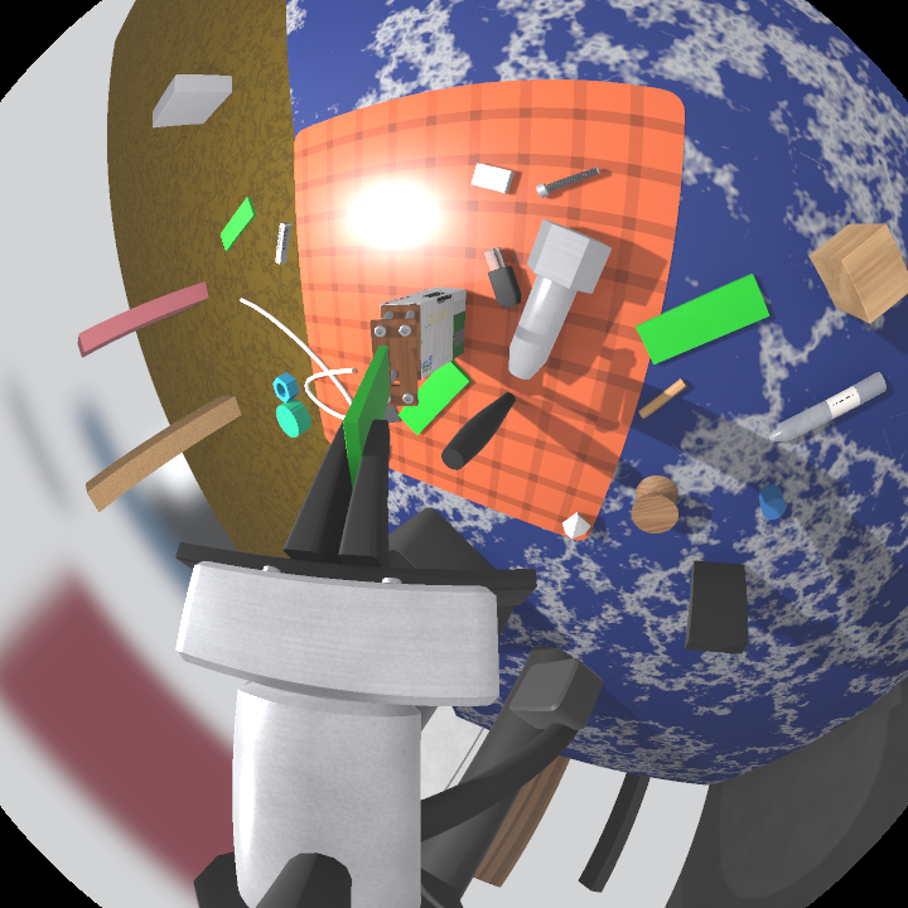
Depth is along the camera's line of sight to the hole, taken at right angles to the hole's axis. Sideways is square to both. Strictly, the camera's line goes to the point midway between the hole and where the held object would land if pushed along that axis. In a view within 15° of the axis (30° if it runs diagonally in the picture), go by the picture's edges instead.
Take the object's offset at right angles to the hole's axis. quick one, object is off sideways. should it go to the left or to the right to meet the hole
to the right

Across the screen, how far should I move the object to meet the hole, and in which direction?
3.6 mm to the right

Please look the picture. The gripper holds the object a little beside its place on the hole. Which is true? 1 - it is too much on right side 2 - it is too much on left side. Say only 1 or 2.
2

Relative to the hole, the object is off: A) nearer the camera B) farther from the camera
B

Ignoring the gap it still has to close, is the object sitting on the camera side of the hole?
No

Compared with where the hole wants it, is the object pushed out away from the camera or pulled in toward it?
Pushed out

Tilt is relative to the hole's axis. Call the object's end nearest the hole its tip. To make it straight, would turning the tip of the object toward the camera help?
Yes
